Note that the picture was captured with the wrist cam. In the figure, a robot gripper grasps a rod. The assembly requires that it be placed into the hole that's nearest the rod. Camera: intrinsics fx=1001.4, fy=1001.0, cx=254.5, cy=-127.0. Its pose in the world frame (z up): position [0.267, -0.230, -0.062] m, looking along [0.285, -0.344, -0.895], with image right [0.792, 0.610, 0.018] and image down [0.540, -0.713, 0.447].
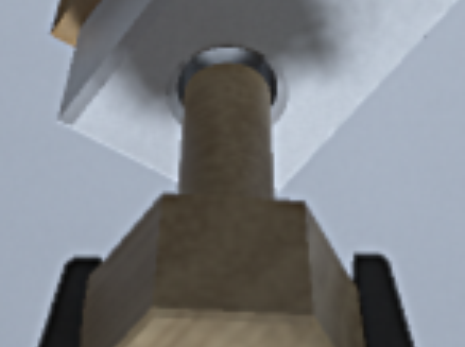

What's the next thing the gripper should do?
It's lined up and straight, so slide it straight in.
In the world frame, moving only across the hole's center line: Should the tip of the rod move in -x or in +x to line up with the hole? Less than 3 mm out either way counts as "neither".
neither
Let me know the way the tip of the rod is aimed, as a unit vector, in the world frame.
[0.00, 0.00, -1.00]
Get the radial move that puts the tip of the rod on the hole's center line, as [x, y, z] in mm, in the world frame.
[-0.1, 0.2, 0.0]
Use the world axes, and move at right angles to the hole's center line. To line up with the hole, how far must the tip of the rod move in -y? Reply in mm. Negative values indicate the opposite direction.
0
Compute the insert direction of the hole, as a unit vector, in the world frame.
[0.00, 0.00, -1.00]
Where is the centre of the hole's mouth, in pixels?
(227, 95)
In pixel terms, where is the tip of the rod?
(227, 97)
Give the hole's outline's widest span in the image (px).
102 px
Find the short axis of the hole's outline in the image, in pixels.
80 px
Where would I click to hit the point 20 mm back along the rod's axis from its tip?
(225, 220)
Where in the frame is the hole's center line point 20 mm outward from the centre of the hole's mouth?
(226, 217)
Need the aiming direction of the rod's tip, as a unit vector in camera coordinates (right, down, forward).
[-0.02, -0.45, 0.89]
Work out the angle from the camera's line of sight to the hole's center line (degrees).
39°
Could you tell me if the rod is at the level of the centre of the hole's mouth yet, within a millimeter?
Yes
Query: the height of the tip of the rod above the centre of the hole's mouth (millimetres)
0 mm
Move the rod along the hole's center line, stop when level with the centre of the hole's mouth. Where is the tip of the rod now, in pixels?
(227, 96)
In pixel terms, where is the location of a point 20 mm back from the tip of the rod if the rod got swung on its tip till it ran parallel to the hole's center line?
(225, 220)
